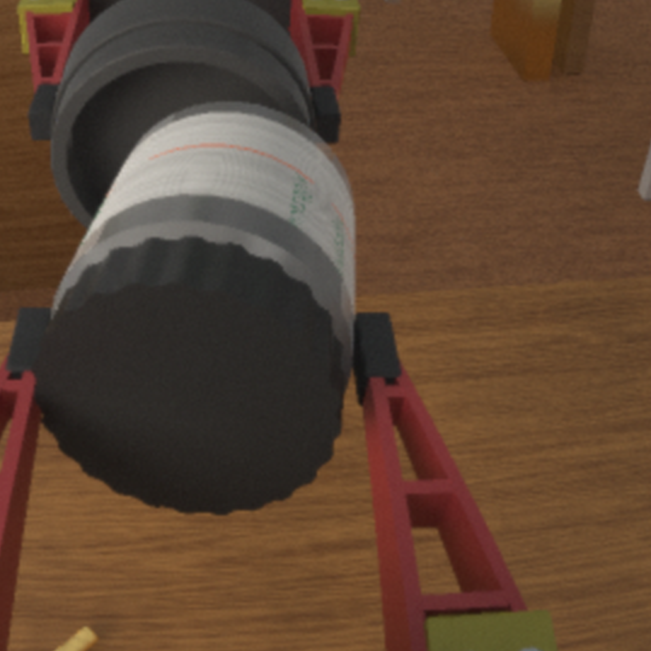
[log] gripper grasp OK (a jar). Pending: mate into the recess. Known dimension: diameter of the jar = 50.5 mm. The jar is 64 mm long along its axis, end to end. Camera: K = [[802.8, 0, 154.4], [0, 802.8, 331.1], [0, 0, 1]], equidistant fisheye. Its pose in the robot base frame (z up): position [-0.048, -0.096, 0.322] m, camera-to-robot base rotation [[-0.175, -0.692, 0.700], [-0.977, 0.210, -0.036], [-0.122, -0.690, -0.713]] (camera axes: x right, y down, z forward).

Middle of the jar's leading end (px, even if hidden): (236, 207)
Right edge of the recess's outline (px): (299, 167)
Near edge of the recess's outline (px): (179, 61)
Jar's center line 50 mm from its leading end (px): (197, 356)
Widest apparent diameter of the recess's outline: 233 px
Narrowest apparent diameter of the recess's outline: 191 px
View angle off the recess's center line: 34 degrees
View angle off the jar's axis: 30 degrees
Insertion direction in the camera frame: [0.05, -0.72, 0.69]
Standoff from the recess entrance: 12.3 mm
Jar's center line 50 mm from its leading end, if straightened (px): (241, 388)
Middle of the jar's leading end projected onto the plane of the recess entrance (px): (234, 175)
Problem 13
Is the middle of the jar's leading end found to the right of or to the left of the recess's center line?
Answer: Right
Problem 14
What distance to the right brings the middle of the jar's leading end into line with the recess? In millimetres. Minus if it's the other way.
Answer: -11.8
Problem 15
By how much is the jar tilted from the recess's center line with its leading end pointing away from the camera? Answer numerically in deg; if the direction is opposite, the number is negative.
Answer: 8
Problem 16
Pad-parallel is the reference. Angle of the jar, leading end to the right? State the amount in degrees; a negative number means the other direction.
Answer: 9
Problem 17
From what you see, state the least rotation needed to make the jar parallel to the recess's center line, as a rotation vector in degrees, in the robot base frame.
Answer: [-2, -8, 8]
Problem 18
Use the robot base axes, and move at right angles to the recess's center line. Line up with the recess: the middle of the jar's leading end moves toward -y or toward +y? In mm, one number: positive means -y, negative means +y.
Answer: -11.2
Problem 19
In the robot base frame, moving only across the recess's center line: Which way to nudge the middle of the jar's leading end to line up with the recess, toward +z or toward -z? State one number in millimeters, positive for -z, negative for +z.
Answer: -3.4
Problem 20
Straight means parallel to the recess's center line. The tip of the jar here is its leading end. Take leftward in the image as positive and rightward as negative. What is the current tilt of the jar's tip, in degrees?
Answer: -9°
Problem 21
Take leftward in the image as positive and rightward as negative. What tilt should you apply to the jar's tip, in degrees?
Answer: 9°
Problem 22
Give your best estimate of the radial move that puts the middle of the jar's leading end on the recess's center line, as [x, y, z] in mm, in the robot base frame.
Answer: [2.6, 11.2, 3.4]
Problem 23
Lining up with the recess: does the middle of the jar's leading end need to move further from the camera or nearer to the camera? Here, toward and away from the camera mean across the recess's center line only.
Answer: Nearer
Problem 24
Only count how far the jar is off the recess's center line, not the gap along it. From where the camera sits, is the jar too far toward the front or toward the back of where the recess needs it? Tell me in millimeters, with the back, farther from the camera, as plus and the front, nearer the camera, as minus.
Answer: +2.5 mm
